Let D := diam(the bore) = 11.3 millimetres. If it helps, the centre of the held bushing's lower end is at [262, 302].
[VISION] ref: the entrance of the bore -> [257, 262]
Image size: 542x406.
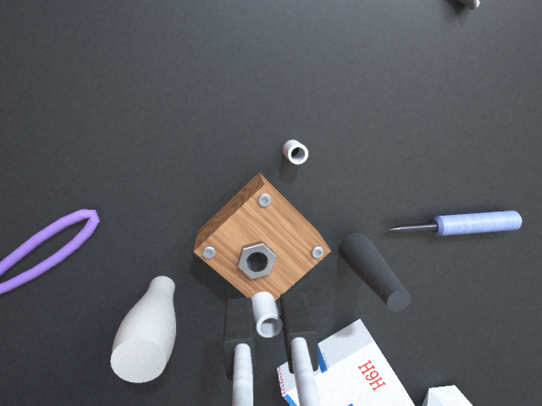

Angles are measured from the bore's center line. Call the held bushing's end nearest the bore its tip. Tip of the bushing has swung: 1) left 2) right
1
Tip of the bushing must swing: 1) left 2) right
2
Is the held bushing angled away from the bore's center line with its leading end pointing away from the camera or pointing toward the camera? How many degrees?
Toward, 1°
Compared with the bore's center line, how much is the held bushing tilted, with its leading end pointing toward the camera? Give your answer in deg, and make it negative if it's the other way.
1
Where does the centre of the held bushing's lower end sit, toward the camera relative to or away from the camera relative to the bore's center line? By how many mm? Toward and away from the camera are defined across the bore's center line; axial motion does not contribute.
Away, 3.2 mm
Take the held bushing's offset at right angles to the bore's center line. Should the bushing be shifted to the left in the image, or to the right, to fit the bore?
It should be shifted to the right.
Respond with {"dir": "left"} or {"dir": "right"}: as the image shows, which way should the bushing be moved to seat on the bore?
{"dir": "right"}
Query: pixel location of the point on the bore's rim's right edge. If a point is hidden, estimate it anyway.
[268, 259]
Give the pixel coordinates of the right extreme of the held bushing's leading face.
[274, 299]
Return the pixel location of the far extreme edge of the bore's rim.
[259, 271]
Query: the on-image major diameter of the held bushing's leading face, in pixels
25 px
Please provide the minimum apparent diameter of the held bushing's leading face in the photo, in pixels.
21 px
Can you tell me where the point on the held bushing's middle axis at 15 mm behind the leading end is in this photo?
[269, 324]
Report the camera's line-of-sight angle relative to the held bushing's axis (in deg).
35°
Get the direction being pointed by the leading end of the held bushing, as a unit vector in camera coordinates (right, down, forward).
[-0.21, -0.28, 0.94]
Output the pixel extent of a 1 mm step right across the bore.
2.0
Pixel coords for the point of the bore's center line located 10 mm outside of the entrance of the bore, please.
[259, 271]
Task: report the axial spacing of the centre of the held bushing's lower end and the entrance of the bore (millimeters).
30.8 mm
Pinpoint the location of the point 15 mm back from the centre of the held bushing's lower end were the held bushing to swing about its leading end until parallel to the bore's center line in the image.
[266, 325]
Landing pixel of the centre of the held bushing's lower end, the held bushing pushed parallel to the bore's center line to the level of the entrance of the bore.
[255, 268]
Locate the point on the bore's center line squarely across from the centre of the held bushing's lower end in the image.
[263, 295]
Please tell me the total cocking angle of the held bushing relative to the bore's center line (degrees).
5°
